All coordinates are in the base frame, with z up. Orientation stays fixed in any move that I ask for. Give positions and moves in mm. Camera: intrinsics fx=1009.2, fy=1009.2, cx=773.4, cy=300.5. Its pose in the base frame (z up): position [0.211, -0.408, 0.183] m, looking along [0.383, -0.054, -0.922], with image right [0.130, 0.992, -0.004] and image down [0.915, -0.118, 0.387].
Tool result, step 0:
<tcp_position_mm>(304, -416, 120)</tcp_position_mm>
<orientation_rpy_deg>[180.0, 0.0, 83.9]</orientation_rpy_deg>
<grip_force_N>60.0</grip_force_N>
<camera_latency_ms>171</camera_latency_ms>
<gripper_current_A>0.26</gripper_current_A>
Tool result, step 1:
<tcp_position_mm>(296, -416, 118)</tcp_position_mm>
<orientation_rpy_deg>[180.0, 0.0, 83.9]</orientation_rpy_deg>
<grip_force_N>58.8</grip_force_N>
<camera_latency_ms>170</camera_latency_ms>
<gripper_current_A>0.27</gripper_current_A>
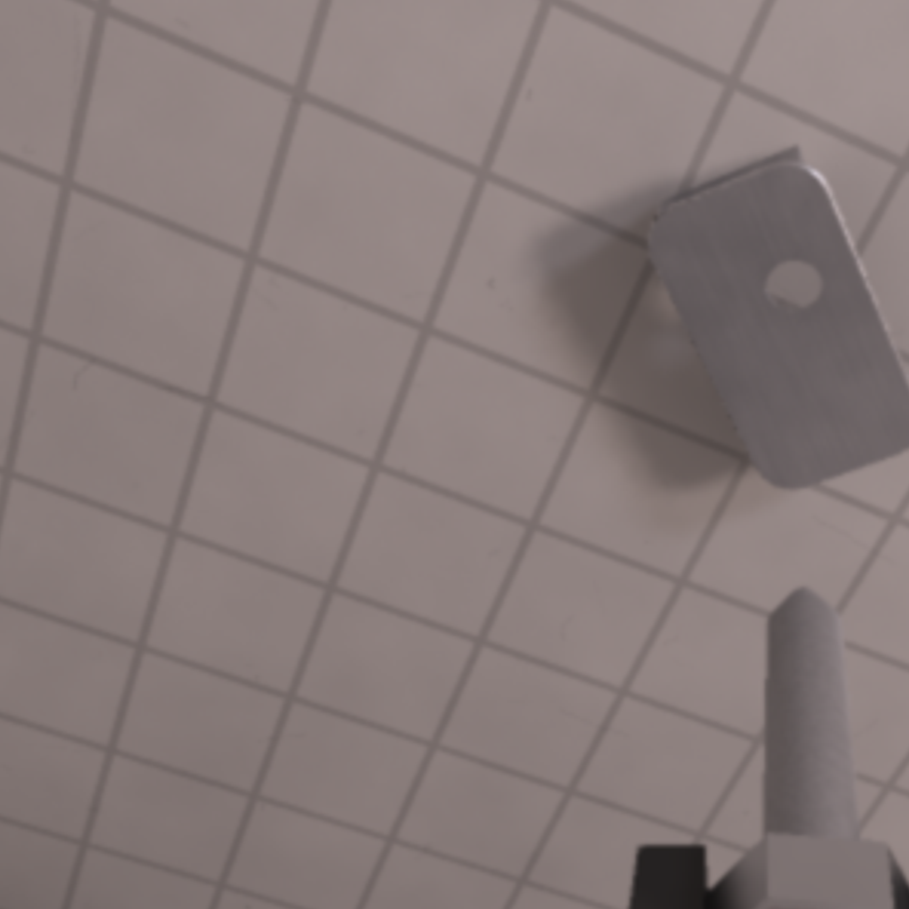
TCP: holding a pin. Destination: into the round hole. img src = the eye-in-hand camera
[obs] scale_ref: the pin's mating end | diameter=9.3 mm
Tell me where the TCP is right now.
(296, -416, 118)
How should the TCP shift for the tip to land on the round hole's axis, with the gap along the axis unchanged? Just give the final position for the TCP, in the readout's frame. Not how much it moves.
(289, -415, 118)
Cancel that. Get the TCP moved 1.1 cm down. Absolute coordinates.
(296, -416, 107)
